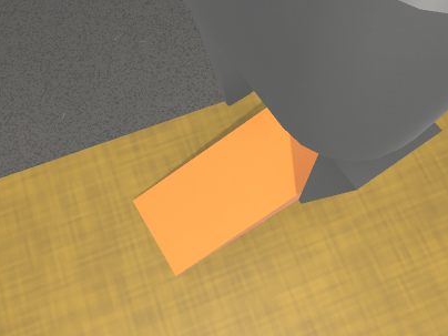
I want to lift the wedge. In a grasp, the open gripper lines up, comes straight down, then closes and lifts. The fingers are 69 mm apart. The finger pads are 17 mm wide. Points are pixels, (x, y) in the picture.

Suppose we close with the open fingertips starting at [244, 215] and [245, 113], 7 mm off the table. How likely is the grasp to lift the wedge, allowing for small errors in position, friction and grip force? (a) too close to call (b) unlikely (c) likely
b
